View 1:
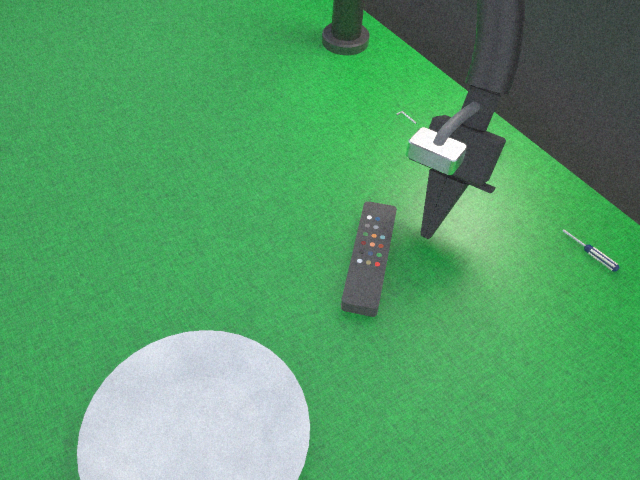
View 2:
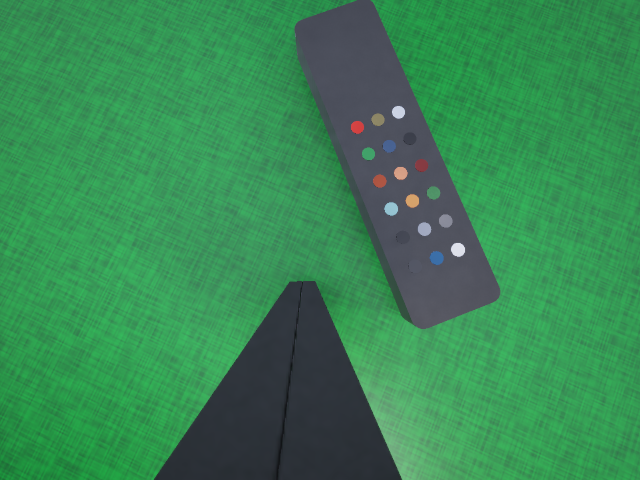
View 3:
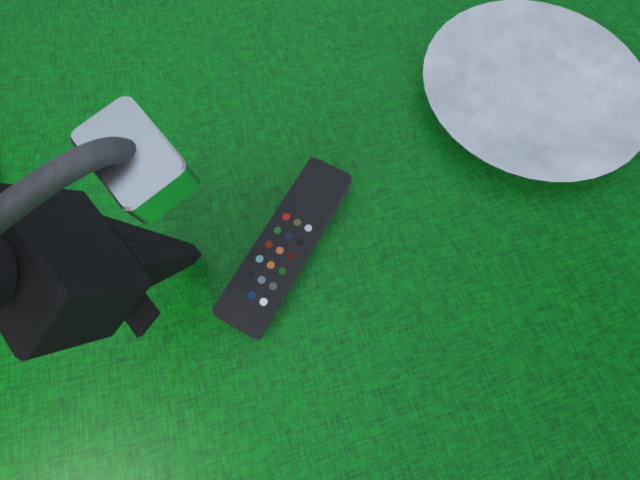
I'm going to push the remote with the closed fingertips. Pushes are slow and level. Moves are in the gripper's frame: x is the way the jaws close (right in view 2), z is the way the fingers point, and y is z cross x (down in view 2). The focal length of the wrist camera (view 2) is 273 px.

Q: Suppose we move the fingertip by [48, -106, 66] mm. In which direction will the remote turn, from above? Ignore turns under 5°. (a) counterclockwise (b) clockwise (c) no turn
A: b
